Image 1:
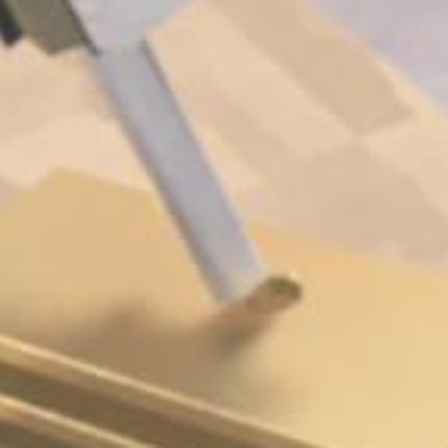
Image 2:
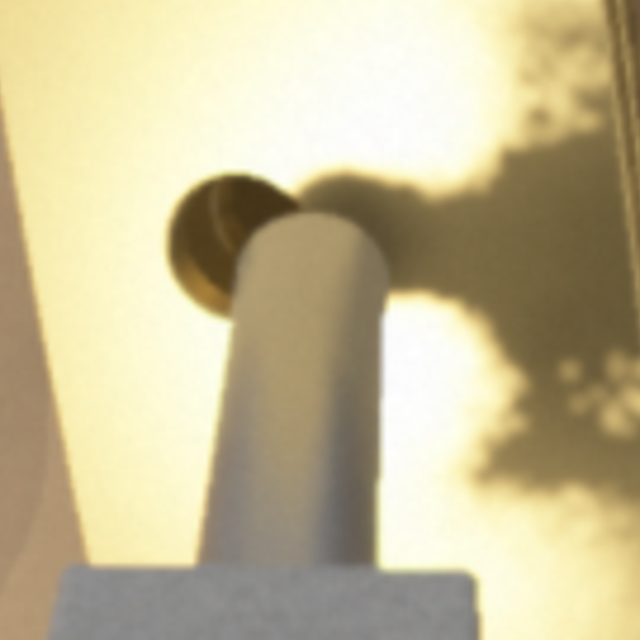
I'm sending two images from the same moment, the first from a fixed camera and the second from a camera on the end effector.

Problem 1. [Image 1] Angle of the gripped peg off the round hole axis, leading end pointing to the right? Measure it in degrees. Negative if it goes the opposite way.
+17
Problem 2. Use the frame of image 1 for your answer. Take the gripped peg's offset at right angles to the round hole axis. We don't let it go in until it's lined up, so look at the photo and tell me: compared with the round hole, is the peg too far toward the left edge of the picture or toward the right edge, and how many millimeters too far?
Toward the left edge, 6.2 mm
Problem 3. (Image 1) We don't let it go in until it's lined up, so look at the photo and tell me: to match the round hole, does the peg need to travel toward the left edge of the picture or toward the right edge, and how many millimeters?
Toward the right edge, 6.2 mm
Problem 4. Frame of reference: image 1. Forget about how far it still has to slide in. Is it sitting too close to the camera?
Yes
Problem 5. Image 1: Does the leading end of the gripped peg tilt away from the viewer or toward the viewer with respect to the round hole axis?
toward
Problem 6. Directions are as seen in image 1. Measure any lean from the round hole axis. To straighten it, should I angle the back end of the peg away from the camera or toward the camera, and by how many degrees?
Toward the camera, 6 degrees
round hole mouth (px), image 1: x=270, y=293
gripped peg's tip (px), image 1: x=240, y=289
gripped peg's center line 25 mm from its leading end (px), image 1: x=192, y=197
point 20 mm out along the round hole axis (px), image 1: x=261, y=218
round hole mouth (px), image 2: x=239, y=248
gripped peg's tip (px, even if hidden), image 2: x=313, y=268
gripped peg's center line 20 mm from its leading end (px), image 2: x=302, y=393
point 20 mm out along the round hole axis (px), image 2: x=180, y=305
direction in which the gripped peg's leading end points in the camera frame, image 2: [0.00, -0.48, 0.88]
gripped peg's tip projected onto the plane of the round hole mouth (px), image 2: x=328, y=251
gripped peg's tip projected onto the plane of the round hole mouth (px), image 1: x=243, y=314
